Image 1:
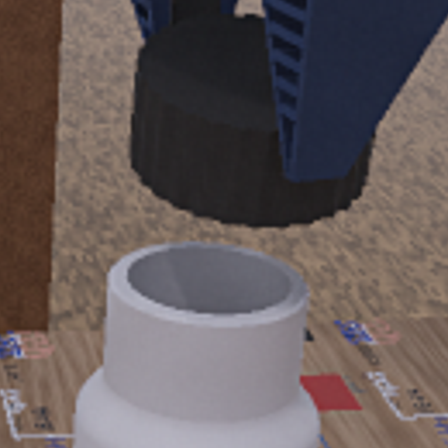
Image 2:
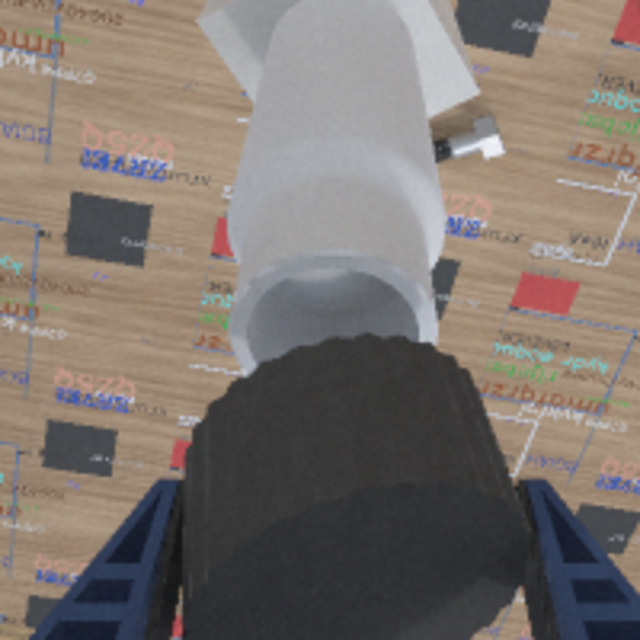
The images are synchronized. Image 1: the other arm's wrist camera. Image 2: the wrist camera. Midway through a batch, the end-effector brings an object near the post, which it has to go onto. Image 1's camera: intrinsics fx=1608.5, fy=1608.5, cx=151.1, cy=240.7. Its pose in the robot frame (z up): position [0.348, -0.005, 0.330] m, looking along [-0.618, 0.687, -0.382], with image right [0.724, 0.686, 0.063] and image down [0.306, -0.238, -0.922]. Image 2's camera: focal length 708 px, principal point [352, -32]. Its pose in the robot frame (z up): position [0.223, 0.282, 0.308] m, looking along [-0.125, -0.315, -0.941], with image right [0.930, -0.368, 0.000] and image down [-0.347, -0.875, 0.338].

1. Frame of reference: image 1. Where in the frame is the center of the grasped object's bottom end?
[247, 162]

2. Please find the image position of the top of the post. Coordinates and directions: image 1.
[209, 279]

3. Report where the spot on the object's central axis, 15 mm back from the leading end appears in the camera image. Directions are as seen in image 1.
[258, 84]

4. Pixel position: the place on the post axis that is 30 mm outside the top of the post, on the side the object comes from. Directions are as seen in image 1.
[222, 115]

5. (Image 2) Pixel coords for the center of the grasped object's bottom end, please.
[338, 441]

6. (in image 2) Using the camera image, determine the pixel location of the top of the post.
[333, 336]

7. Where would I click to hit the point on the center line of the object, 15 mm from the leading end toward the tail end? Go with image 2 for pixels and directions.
[360, 570]

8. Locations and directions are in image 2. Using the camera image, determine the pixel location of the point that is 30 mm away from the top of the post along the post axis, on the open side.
[327, 532]

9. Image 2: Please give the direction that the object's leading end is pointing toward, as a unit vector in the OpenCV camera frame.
[-0.19, -0.40, 0.90]

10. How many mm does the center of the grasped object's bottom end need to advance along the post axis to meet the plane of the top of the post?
22 mm

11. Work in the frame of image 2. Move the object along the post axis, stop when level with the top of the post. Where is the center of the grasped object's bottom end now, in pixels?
[340, 314]

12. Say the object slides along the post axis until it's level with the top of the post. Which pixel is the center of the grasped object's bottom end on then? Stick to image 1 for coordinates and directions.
[237, 278]

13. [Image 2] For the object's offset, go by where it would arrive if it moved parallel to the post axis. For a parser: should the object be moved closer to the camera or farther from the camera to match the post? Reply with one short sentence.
It should be moved farther from the camera.

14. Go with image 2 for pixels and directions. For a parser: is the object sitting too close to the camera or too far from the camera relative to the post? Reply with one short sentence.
It is too close to the camera.

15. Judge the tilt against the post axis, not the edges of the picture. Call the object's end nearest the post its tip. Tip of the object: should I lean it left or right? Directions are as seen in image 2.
Right.

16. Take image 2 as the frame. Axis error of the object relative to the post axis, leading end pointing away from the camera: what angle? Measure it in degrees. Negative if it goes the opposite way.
-4

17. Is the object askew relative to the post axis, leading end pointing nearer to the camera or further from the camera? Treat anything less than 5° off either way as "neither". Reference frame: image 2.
neither

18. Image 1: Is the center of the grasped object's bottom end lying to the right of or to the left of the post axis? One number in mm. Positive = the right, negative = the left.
5

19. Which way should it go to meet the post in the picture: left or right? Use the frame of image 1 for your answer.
Left

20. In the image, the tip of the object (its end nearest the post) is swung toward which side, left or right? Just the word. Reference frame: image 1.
left

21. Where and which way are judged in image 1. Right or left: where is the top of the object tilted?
right
